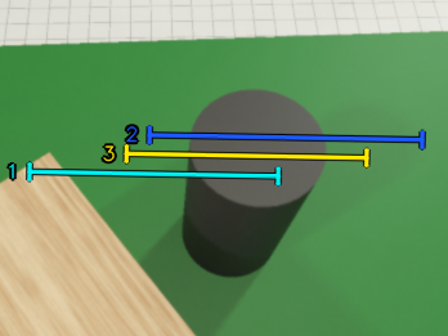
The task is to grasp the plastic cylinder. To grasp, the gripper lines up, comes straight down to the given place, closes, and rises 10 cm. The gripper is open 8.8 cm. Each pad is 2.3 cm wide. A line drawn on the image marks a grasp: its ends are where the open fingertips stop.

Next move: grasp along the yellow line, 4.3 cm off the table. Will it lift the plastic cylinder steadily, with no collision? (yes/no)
yes
